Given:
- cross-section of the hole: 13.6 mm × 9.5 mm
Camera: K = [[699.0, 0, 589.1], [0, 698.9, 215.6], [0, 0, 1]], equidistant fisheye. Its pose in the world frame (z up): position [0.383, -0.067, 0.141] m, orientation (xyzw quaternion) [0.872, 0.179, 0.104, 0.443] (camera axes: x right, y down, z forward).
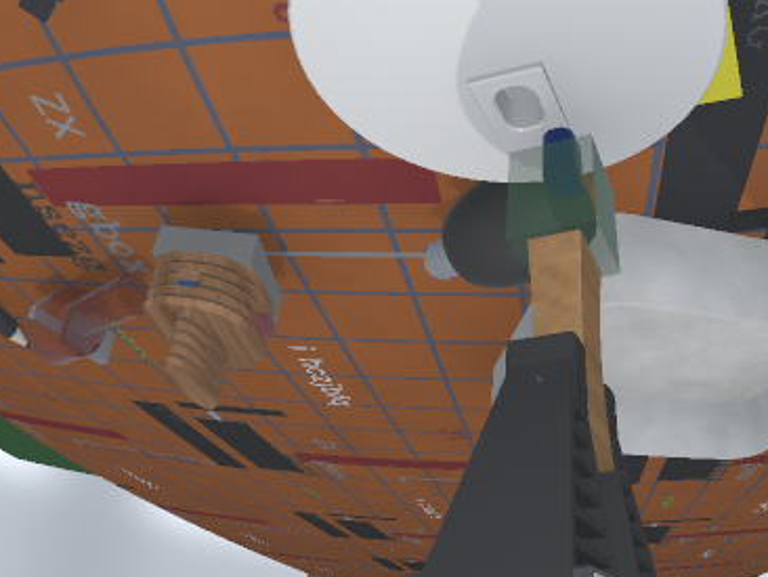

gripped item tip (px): (561, 144)
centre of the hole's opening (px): (519, 109)
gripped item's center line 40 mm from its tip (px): (566, 286)
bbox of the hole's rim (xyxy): [495, 87, 543, 130]
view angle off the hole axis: 45°
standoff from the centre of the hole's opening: 1.0 mm
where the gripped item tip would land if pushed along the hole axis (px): (561, 141)
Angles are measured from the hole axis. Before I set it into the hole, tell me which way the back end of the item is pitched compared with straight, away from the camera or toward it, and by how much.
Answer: Toward the camera by 2°
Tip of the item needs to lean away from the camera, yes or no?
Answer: No
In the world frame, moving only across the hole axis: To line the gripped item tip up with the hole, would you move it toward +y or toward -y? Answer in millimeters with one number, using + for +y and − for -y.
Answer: +6.4
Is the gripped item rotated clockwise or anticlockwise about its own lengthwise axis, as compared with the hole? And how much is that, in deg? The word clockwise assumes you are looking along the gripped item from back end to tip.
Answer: 0°
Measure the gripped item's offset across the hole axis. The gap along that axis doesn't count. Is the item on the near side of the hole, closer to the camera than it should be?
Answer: No
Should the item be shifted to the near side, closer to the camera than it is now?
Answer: Yes
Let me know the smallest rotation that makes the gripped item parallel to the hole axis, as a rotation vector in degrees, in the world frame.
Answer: [3, 0, 0]
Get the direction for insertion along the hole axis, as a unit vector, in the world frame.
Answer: [0.00, 0.00, -1.00]
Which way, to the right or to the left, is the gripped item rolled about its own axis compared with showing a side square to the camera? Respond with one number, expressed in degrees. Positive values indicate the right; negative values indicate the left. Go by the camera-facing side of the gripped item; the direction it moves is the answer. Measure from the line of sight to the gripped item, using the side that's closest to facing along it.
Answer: -16
